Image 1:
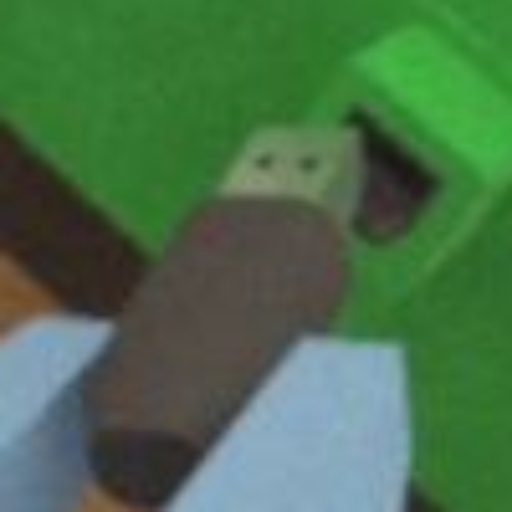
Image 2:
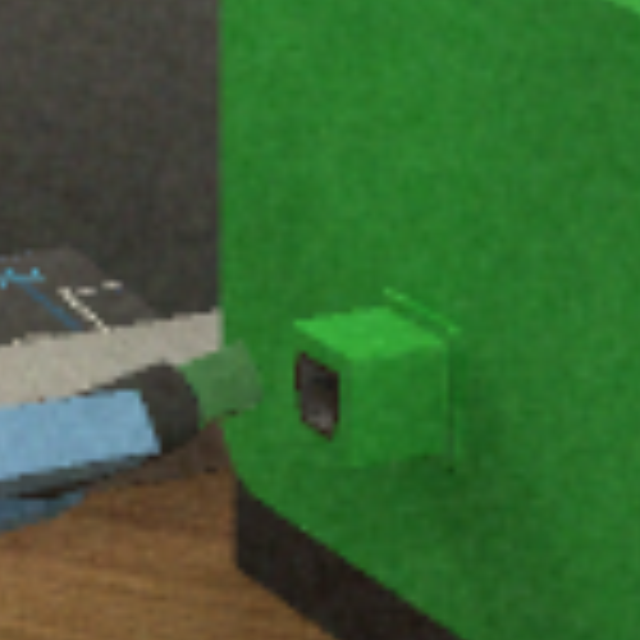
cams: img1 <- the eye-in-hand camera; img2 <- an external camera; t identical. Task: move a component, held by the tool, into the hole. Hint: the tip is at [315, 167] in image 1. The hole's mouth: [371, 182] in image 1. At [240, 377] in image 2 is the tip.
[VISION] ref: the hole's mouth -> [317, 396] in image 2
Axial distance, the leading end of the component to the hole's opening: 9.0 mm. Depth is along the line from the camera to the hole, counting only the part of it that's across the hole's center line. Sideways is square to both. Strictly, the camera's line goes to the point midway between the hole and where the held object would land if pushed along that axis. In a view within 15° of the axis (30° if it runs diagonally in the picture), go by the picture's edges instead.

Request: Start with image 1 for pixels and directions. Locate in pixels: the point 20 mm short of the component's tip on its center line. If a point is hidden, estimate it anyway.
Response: [232, 314]

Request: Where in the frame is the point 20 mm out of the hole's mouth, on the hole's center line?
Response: [256, 267]

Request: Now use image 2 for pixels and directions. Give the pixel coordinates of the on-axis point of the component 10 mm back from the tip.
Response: [178, 402]

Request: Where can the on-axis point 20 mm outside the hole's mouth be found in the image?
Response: [169, 421]

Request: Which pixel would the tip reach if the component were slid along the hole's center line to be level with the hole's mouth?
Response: [305, 366]

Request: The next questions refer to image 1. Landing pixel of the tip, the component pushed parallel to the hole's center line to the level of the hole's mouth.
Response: [365, 134]

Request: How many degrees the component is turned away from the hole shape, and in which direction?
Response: 37° counterclockwise

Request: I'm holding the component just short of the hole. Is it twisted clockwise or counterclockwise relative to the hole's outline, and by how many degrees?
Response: Counterclockwise, 37 degrees.

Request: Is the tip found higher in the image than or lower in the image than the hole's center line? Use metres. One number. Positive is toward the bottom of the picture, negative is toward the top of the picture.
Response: -0.0035

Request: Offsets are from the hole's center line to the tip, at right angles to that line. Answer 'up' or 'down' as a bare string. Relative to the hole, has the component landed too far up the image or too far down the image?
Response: up

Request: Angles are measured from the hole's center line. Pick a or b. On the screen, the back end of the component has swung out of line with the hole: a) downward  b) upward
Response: a

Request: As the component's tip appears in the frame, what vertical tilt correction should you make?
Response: Tip tilted down

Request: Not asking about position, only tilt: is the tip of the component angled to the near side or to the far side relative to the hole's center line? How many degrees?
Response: 0 degrees

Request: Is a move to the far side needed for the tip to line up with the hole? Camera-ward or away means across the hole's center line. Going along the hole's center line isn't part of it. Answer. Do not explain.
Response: Yes

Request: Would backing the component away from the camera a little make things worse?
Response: No

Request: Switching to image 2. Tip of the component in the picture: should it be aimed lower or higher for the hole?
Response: lower
